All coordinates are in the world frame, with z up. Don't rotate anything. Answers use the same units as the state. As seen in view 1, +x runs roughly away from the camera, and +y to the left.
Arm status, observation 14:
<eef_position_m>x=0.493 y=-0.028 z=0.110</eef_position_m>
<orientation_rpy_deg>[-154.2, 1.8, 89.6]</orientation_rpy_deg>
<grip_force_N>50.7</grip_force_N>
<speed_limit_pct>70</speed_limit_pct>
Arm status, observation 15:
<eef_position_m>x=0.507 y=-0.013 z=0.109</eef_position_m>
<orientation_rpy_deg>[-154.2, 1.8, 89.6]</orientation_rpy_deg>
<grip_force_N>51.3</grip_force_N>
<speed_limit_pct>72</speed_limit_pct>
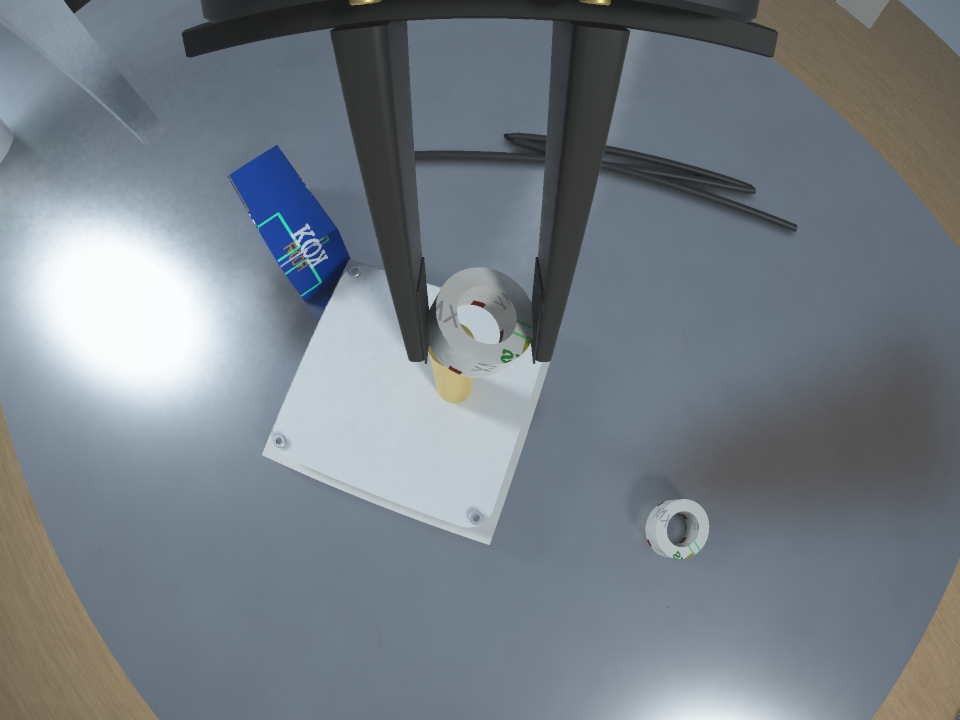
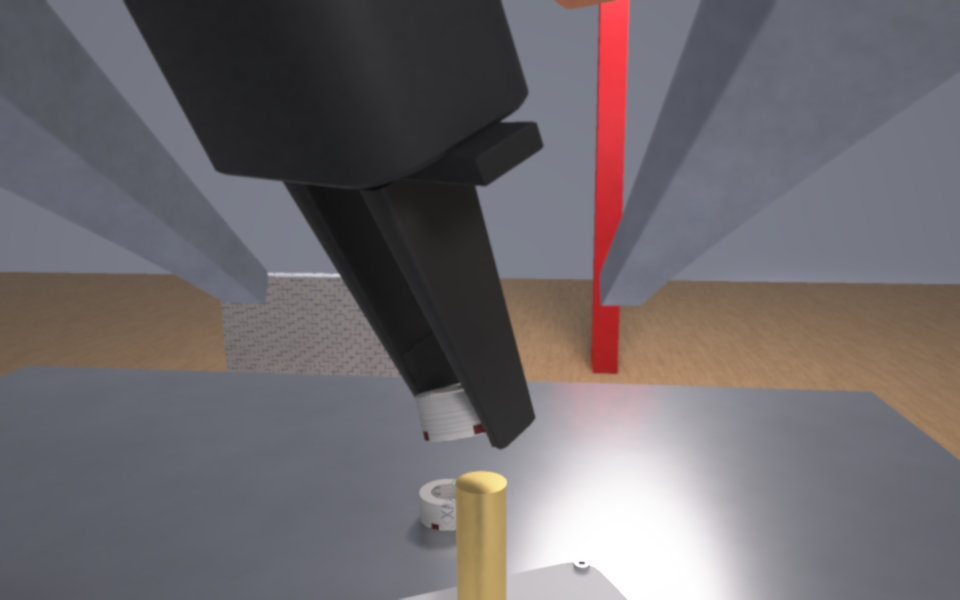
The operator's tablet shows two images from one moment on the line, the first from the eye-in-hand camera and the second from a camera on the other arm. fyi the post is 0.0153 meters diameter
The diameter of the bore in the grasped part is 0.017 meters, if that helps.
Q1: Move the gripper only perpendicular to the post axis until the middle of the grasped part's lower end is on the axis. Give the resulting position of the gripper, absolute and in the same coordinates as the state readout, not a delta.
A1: x=0.508 y=-0.006 z=0.109

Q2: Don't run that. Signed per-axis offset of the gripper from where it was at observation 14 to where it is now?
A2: x=0.014 y=0.015 z=-0.001

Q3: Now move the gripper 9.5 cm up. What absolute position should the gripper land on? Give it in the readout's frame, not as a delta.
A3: x=0.507 y=-0.013 z=0.204
